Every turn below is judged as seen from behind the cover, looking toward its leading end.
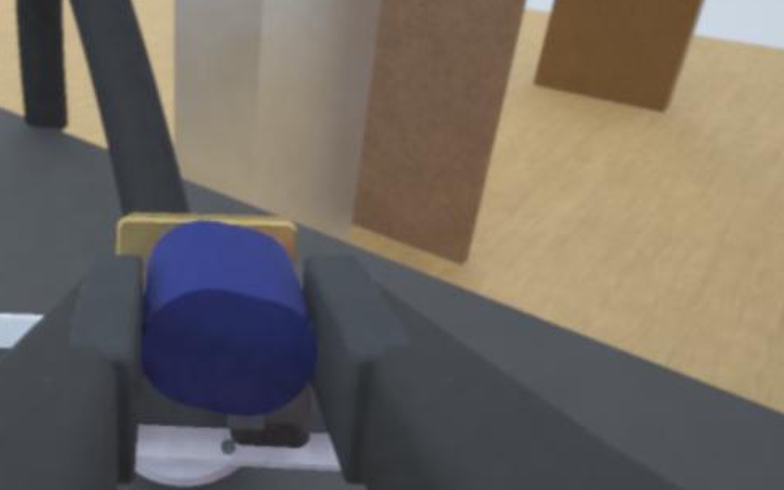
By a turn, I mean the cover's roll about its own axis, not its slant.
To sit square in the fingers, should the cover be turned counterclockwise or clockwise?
Counterclockwise
